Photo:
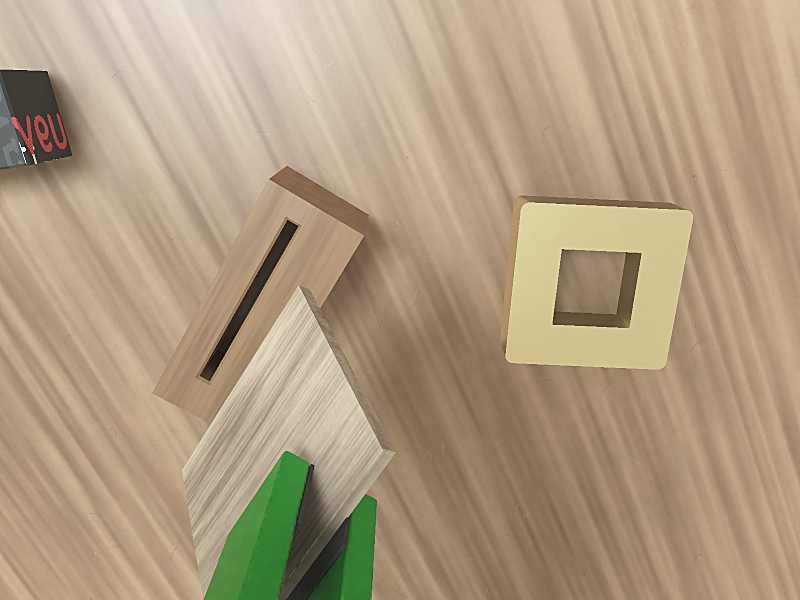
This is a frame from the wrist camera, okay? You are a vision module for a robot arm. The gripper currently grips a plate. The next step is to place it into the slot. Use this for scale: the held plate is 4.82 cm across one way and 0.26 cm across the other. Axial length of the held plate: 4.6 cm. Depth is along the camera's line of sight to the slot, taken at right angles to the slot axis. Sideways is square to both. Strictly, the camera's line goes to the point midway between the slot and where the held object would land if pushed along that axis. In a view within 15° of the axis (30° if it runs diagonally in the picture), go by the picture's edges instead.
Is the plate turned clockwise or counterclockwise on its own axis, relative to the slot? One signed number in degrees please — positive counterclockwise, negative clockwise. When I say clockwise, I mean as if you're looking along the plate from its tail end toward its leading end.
-2

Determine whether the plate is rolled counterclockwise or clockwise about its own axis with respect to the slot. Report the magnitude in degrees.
Clockwise, 2°

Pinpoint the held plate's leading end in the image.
[243, 383]

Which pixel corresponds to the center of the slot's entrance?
[246, 304]

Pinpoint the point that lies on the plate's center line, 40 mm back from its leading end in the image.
[291, 540]

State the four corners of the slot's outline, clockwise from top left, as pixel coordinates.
[287, 220], [298, 226], [209, 382], [198, 377]

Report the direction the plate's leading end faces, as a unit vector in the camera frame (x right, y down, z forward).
[-0.37, -0.51, 0.78]

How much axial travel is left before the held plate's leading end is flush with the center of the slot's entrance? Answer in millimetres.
38 mm

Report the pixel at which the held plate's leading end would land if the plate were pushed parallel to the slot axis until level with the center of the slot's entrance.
[276, 319]

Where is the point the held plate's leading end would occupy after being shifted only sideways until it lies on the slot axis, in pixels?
[204, 365]

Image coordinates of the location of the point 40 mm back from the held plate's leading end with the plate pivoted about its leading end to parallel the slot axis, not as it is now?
[180, 501]
